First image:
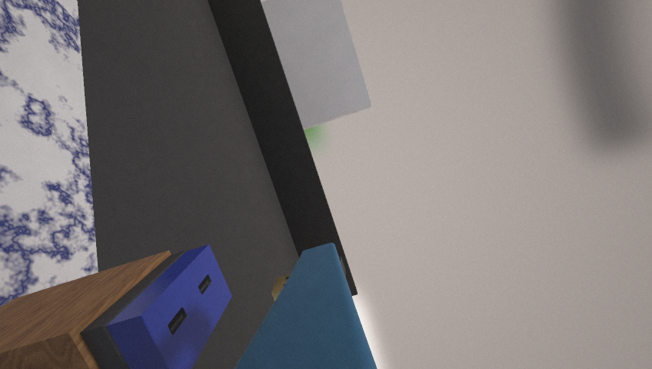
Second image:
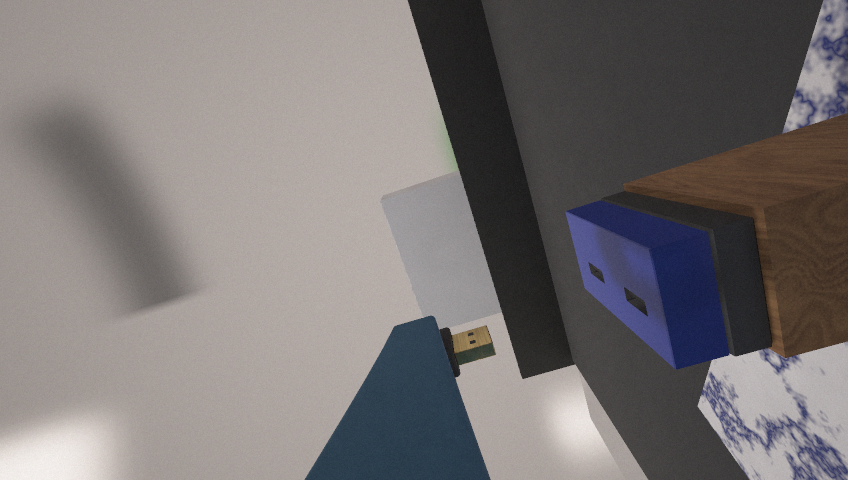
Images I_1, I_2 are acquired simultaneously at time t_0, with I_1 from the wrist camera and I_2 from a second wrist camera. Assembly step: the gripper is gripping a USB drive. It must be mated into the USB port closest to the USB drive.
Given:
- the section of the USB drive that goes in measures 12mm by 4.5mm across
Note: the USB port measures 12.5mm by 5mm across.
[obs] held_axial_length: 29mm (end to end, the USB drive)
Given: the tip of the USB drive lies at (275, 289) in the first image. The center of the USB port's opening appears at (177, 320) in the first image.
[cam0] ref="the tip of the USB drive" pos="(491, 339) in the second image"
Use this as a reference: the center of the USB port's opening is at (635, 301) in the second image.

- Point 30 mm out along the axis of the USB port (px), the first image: (243, 301)
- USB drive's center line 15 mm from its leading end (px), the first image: (309, 280)
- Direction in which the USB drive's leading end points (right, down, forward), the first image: [-0.95, 0.29, 0.10]
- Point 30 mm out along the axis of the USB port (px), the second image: (536, 329)
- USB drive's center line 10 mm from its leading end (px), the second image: (460, 348)
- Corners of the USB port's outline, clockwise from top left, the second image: (623, 286), (644, 301), (648, 317), (626, 300)
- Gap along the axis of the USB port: 43.9 mm
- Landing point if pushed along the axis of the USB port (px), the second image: (631, 298)
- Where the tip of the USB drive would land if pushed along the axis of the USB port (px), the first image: (180, 317)

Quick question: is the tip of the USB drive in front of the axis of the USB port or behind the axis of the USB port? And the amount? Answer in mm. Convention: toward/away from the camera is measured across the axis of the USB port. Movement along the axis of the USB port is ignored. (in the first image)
Behind, 1.8 mm

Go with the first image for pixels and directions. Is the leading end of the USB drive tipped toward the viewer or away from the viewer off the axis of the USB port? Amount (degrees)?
Away, 1°

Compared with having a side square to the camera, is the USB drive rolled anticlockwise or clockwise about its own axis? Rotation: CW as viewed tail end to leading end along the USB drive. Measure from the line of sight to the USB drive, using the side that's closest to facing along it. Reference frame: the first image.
Anticlockwise

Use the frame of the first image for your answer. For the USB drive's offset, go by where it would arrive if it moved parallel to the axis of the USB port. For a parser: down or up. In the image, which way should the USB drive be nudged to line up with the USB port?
down

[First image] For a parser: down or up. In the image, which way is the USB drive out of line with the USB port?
up

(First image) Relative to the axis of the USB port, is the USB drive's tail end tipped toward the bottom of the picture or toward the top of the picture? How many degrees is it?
Down, 1°
